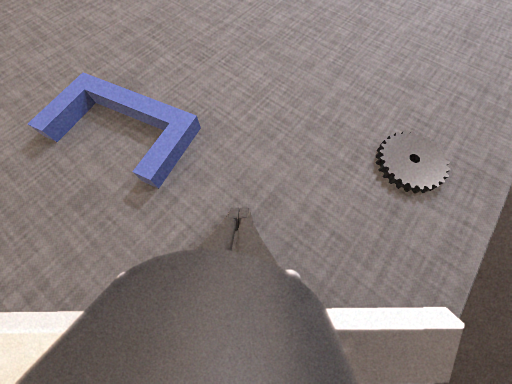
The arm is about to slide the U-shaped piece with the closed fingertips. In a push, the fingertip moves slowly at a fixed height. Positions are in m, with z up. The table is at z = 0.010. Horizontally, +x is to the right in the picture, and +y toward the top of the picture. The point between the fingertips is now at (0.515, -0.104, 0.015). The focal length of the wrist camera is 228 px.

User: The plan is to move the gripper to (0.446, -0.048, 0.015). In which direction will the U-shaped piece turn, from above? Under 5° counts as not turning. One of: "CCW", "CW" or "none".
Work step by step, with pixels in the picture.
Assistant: The push goes from (239, 213) to (150, 142).
In the picture, it goes mostly left.
The center of mass is at (125, 117).
The push's line passes through the center of mass.
Pushing left, through the center of mass, slides it with almost no turn.
Answer: none

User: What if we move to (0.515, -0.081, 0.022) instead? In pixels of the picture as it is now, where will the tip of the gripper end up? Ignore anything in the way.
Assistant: (240, 177)

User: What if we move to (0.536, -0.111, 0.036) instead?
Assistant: (275, 214)
